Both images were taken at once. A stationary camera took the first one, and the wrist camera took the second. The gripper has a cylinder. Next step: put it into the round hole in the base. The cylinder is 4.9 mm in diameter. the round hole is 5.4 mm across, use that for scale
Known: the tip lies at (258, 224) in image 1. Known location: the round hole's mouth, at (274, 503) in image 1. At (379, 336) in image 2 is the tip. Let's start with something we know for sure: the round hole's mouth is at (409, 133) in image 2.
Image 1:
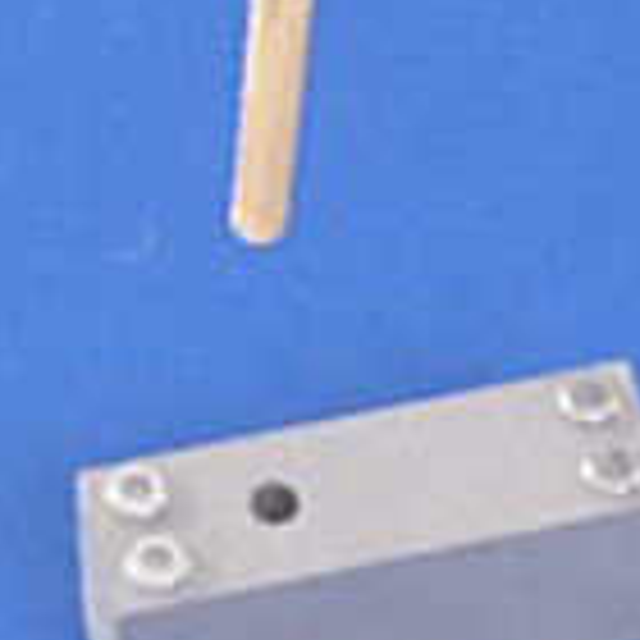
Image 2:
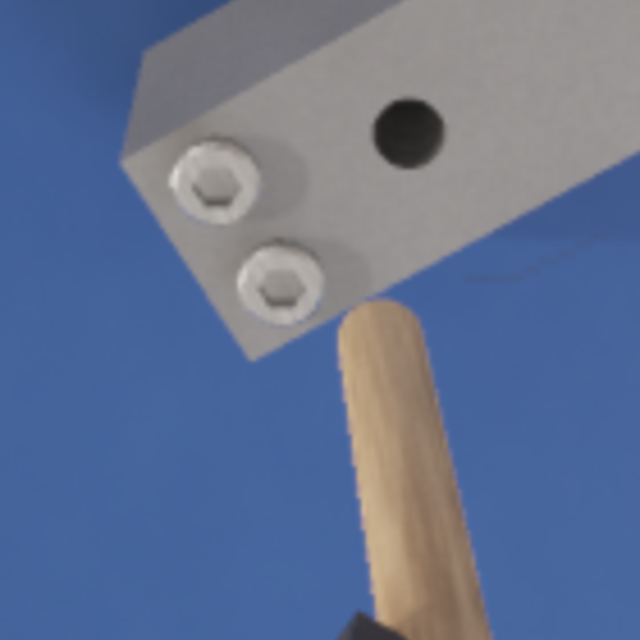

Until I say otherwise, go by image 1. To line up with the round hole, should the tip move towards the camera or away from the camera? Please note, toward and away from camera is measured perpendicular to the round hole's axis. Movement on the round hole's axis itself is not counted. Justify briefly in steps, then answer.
Image 1: tip at (258, 224), round hole at (274, 503)
Image 2: tip at (379, 336), round hole at (409, 133)
Let g be the gap along the axis, d the offset away from image 1's camera, and s the offset to the right in image 1
s ≈ -2.2 mm
In image 1 it looks 26.1 mm out along the axis: 0.56 g + 0.83 d = 26.1
In image 2 it looks 11.4 mm out along the axis: 0.31 g - 0.94 d - 0.16 s = 11.4
Solving: g = 43.0 mm, d = 2.4 mm
Final answer: towards
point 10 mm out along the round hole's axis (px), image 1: (276, 448)
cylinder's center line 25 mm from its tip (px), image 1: (277, 44)
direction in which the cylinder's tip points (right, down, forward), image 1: [-0.04, 0.45, 0.89]
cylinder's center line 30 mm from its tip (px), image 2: (422, 566)
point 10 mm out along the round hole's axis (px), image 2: (413, 179)
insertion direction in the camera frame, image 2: [-0.04, -0.47, 0.88]
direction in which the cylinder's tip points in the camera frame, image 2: [-0.09, -0.45, 0.89]
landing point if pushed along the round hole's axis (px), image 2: (370, 108)
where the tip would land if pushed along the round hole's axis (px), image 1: (253, 482)
